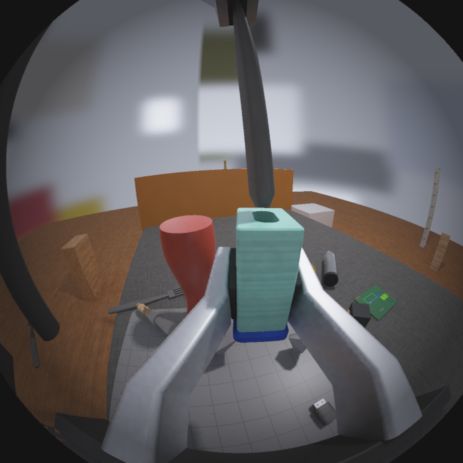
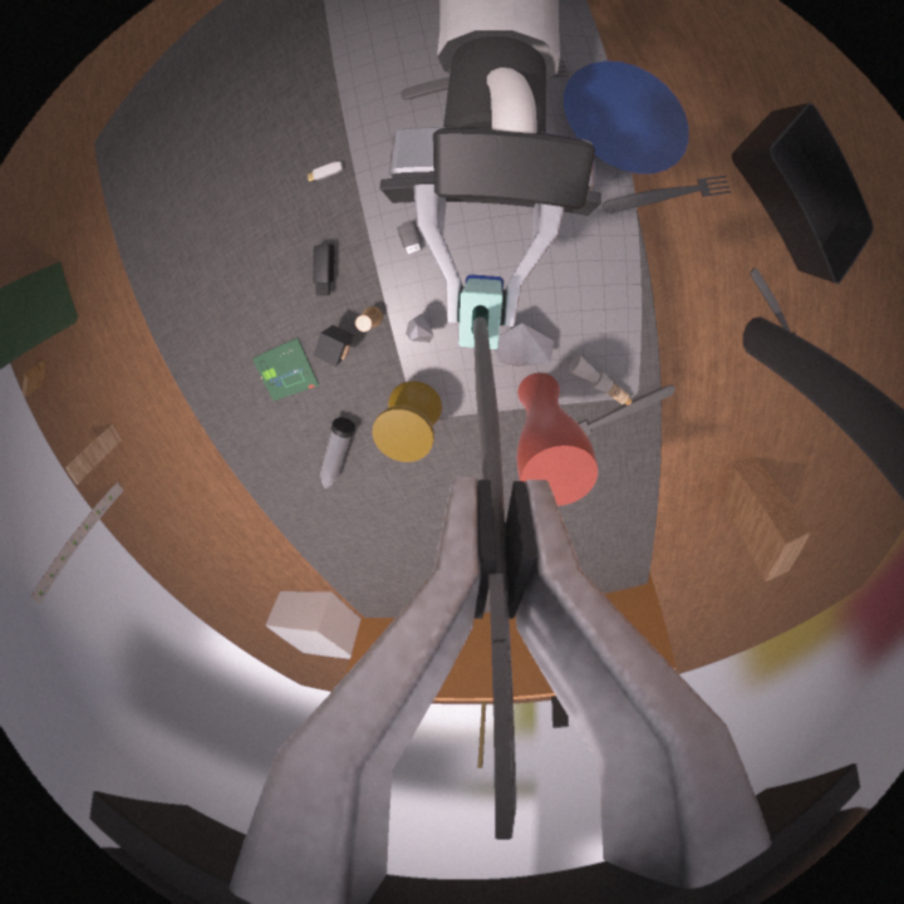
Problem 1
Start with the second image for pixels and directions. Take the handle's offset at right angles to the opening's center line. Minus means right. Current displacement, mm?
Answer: -0.8 mm
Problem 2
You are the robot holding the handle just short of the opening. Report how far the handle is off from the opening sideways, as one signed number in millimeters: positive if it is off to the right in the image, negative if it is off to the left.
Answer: +0.8 mm
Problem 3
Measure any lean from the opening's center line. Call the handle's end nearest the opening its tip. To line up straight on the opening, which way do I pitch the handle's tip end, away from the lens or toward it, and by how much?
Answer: Away from the lens, 5°
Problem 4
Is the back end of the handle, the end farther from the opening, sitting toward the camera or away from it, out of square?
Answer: Away from it
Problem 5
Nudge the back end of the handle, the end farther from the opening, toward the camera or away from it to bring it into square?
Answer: Toward the camera
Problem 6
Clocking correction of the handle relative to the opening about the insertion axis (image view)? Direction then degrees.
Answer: CW 11 deg
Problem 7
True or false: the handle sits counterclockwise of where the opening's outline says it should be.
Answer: True.
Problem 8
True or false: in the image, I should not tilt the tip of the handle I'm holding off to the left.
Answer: True
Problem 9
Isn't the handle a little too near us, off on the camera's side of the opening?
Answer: No
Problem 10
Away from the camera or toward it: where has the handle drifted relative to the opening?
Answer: Away from it
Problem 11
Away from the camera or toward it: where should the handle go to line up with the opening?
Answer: Toward it
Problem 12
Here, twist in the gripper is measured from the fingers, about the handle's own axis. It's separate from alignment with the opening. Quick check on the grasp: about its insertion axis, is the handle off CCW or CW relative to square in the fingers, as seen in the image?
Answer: CCW
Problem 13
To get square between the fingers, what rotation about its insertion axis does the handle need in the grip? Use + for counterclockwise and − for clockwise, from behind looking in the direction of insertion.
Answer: -11°
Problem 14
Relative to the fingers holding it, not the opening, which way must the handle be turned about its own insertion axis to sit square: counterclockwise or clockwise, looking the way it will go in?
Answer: Clockwise
